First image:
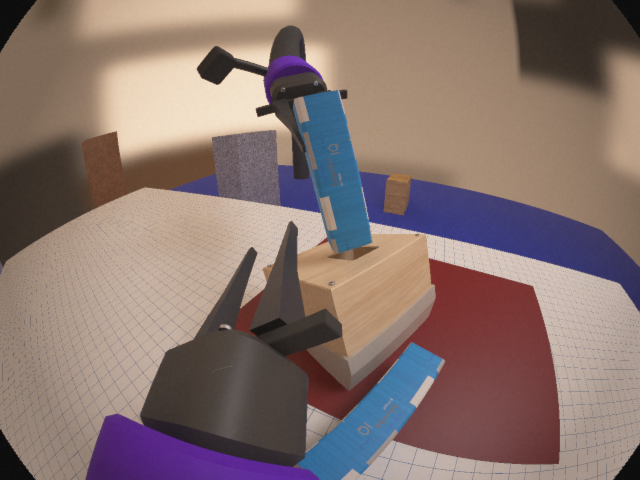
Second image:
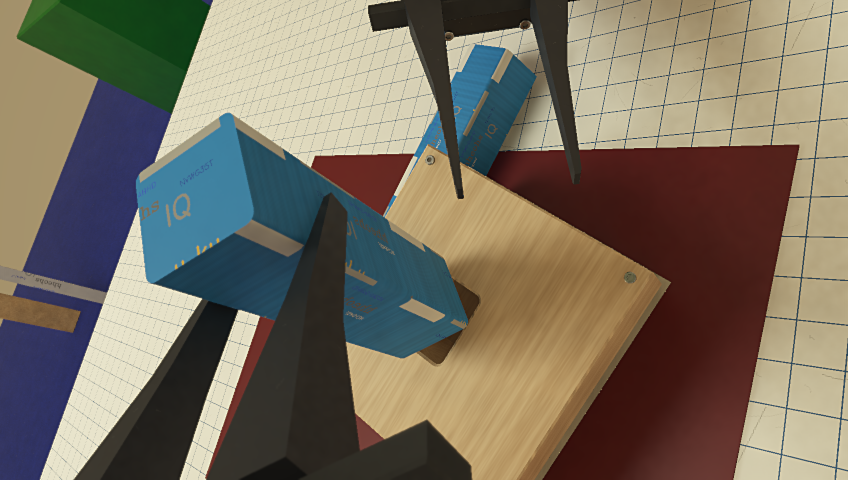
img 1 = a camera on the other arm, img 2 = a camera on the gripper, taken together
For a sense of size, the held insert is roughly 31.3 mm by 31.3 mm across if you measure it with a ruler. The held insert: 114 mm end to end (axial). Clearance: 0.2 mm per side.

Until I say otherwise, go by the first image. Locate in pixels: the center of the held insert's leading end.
(349, 241)
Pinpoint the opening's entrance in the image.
(353, 252)
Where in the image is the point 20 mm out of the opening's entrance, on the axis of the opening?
(347, 228)
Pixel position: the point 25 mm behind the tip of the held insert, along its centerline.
(342, 212)
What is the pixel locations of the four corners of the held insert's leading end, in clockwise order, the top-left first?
(327, 240), (361, 230), (373, 242), (334, 254)
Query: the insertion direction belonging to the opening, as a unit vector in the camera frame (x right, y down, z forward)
[0.23, 0.95, 0.20]
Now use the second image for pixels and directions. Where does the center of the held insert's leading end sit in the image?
(420, 306)
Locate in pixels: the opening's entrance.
(429, 310)
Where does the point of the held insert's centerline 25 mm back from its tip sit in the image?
(388, 291)
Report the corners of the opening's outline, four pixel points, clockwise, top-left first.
(419, 256), (481, 298), (438, 367), (380, 321)
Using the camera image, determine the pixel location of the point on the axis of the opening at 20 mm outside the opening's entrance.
(406, 308)
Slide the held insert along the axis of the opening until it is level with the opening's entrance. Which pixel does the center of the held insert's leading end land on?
(431, 307)
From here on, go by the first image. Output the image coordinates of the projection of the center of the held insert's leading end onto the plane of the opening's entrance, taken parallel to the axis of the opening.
(351, 252)
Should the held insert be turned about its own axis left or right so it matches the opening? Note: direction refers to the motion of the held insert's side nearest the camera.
Right
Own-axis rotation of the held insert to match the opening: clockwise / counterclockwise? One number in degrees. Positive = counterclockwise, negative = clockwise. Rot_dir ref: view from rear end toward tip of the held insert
+31
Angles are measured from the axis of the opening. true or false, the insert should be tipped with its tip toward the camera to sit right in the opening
true
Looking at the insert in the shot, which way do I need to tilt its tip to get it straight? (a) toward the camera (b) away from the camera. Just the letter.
a
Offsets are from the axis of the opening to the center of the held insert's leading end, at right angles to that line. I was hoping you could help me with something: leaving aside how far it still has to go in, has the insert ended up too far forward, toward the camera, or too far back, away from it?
forward
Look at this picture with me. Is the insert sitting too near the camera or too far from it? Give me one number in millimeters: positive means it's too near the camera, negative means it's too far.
+1 mm
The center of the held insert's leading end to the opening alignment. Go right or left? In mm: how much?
1 mm right
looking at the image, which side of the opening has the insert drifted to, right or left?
left
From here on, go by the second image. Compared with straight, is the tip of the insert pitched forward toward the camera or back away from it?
The tip is pitched forward toward the camera.
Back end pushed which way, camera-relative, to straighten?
Toward the camera.
